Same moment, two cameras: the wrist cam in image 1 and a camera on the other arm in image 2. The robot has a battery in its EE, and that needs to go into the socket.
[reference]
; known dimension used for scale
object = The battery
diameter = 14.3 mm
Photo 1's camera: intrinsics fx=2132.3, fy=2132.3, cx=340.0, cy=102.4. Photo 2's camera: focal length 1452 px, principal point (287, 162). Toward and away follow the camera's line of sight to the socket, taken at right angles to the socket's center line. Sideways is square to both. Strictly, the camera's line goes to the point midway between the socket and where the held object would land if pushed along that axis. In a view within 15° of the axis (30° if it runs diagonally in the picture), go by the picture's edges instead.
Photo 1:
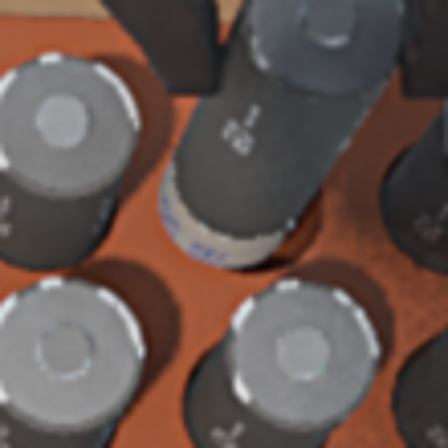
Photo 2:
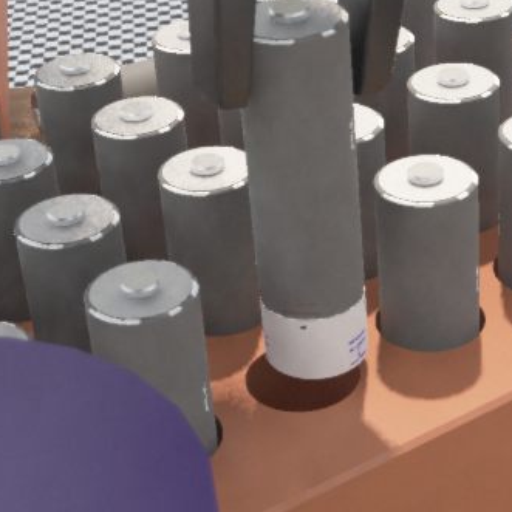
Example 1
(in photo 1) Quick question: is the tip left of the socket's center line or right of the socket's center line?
Left
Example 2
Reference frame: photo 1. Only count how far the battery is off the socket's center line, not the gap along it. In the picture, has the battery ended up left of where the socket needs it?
Yes
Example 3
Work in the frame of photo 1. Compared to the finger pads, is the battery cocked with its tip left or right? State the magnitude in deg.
Left, 12°
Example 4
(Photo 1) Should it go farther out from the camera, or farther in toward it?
Farther out from the camera, 2 mm.
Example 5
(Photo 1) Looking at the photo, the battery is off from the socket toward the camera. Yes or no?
Yes
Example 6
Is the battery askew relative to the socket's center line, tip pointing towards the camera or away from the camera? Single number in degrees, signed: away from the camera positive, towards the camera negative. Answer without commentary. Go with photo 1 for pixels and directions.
0
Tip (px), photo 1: (225, 202)
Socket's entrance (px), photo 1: (250, 202)
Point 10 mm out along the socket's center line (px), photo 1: (267, 172)
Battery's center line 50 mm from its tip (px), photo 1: (326, 21)
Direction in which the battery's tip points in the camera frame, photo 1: [-0.22, 0.34, 0.91]
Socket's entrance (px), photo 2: (302, 375)
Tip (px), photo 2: (316, 349)
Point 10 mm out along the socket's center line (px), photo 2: (297, 315)
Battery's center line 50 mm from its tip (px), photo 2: (289, 17)
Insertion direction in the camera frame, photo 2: [0.07, 0.88, 0.47]
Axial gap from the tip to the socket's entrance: 3 mm
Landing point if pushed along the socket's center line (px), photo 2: (318, 364)
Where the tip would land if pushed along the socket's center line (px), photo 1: (222, 209)
